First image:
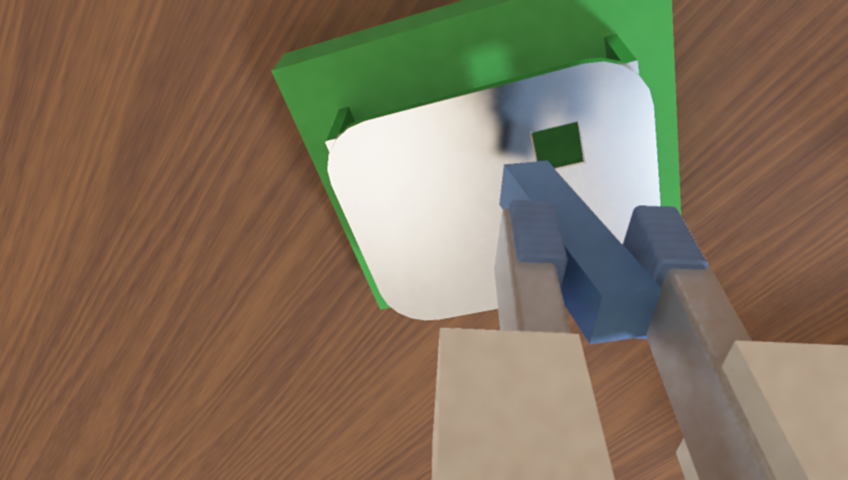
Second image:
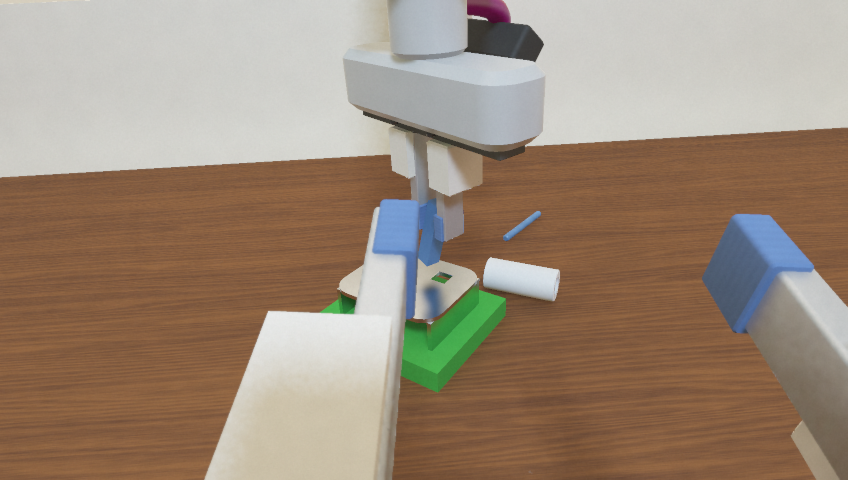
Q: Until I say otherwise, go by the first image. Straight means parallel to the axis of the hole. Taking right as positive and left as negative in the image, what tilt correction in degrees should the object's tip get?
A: 14.7°
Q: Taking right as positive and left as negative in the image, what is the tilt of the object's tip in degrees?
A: -14.7°
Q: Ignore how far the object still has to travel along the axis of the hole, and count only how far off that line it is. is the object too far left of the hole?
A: yes
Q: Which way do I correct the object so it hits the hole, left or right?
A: right
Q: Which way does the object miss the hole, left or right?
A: left
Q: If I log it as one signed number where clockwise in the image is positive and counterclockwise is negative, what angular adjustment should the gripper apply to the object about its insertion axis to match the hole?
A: -18.2°
